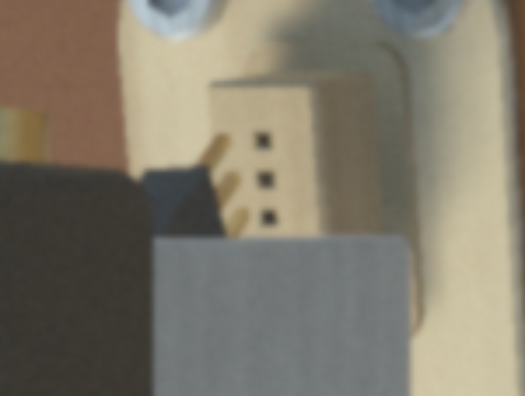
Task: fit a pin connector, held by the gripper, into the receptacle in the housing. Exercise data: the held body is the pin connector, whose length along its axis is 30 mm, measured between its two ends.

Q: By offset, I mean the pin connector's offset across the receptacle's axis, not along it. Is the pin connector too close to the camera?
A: Yes.

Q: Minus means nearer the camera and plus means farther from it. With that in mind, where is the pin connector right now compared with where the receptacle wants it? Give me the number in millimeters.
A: -1.6 mm

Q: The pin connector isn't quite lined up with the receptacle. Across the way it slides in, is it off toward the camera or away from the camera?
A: toward

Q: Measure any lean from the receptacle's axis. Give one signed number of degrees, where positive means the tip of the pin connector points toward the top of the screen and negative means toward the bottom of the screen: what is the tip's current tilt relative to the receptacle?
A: 19.9

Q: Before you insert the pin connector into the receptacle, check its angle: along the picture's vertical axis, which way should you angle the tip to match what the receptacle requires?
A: Down

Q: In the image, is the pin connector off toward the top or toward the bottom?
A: Top

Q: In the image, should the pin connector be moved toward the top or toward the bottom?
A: Bottom

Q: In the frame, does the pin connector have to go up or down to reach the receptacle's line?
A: It has to go down in the frame.

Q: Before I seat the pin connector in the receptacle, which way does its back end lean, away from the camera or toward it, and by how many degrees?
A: Toward the camera, by 5.8 degrees.
